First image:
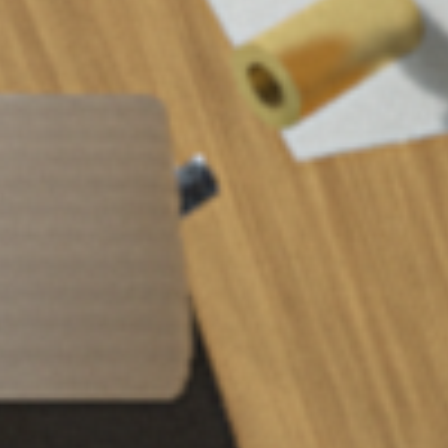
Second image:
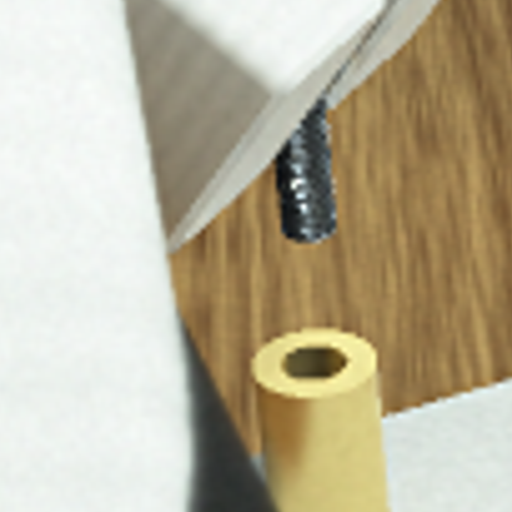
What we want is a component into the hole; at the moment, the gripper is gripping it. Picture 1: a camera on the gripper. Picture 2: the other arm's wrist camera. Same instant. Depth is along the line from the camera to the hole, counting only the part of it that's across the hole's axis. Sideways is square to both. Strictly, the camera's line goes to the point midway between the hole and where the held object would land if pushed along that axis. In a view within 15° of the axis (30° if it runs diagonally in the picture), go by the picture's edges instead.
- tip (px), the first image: (206, 176)
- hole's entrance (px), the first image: (265, 86)
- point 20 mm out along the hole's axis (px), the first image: (14, 239)
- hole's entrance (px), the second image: (314, 363)
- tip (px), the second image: (309, 230)
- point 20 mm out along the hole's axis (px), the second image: (280, 32)
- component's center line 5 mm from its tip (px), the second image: (301, 149)
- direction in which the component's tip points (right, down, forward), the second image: [0.19, 0.86, 0.47]
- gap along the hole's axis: 6.1 mm
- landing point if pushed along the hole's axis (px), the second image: (319, 325)
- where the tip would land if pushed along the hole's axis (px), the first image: (275, 132)
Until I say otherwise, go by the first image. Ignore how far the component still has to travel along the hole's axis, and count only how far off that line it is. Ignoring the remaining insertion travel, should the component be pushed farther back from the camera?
No.
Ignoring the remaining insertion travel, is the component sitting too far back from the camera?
Yes.
